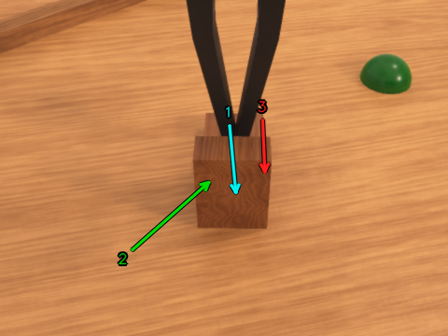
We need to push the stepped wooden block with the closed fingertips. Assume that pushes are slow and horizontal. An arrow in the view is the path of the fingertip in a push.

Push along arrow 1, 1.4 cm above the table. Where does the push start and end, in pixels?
From (229, 125) to (235, 192)

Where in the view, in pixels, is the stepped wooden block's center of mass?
(233, 169)

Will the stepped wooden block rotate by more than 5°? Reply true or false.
false
